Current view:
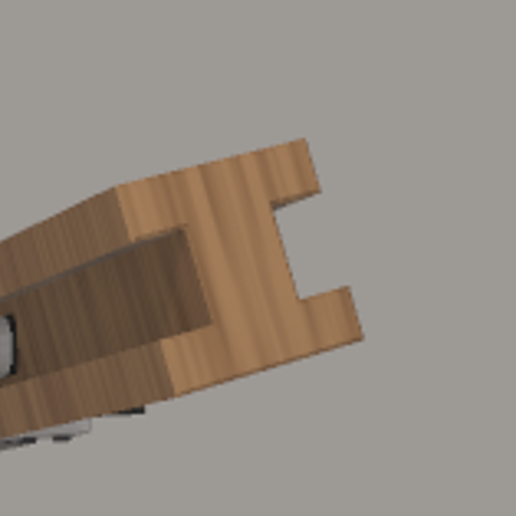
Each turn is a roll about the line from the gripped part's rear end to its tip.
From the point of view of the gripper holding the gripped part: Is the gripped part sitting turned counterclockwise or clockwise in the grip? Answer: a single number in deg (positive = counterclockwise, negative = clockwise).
-13
